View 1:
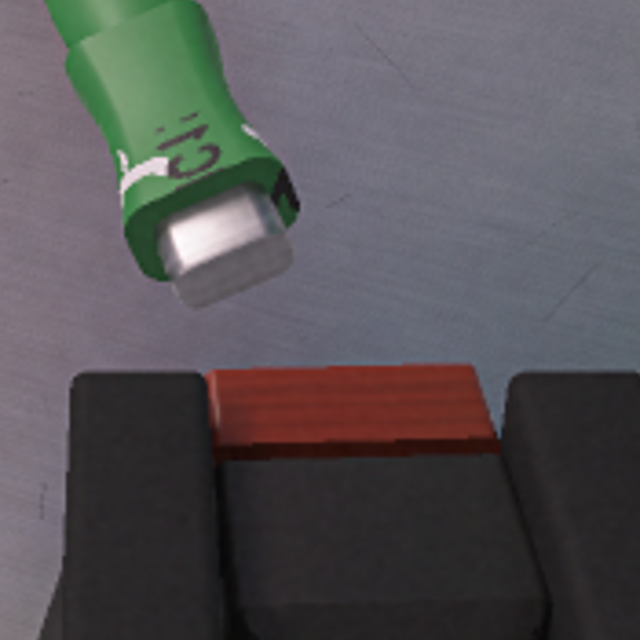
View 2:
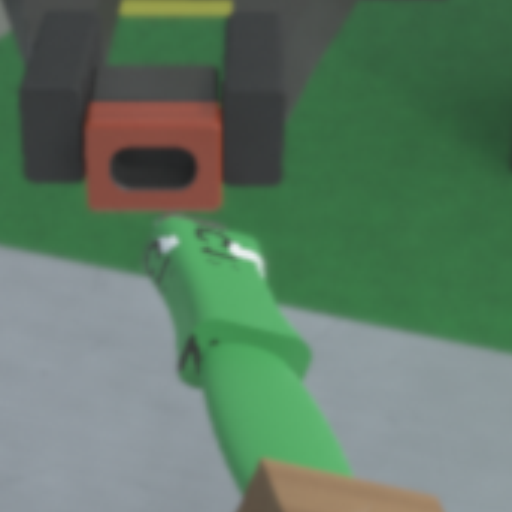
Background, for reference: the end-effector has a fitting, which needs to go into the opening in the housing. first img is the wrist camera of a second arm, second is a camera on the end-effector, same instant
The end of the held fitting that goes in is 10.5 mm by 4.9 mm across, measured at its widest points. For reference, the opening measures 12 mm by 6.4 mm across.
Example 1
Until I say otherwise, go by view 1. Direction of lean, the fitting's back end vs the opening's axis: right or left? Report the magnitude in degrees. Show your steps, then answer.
Tip at [235, 271]
30 mm back along its center line: [152, 79]
If it were straight, that would be at [207, 89]
The difference has a component of 51.9 px left
At about 10.38 px/mm, that's 51.9 / 10.38 = 5.0 mm
Its back end leans asin(5.0 / 30) = 10° that way, so its tip points right
So: left, 10°

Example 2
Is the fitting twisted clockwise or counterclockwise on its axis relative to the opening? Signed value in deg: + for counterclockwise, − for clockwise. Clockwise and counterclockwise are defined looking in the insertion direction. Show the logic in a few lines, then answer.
Across its tip, its midline runs from [179, 296] to [290, 247]
Matched to the opening, that would run from [176, 279] to [293, 263]
So it's rolled about 21° clockwise
So: -21

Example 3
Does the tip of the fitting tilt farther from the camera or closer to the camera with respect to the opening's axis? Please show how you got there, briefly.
Tip at [235, 271]
30 mm back along its center line: [152, 79]
If it were straight, that would be at [207, 89]
The difference has a component of 22.3 px closer to the camera
At about 8.99 px/mm, that's 22.3 / 8.99 = 2.5 mm
Its back end leans asin(2.5 / 30) = 5° that way, so its tip points farther from the camera
So: farther

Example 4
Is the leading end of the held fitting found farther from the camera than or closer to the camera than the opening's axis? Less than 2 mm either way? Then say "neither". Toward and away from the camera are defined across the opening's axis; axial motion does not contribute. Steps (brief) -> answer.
View 1: tip at [235, 271], opening at [334, 437]
View 2: tip at [190, 234], opening at [153, 169]
Let g be the gap along the axis, d the offset away from view 1's camera, and s the offset to the right in view 1
s ≈ -5.3 mm
In view 1 it looks 14.6 mm out along the axis: 0.67 g - 0.74 d - 0.02 s = 14.6
In view 2 it looks 8.3 mm out along the axis: 0.44 g + 0.89 d - 0.11 s = 8.3
Solving: g = 20.2 mm, d = -1.3 mm
So: neither
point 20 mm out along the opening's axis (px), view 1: [300, 274]
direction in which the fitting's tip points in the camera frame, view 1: [0.22, 0.54, -0.82]
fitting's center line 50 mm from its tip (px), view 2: [276, 438]
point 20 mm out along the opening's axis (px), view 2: [149, 235]
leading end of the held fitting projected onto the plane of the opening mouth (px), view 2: [190, 167]
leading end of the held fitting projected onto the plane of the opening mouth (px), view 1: [260, 436]

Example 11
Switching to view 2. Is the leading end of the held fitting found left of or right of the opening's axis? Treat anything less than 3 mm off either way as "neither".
right

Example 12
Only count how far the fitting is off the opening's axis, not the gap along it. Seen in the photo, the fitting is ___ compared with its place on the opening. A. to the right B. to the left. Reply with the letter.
A
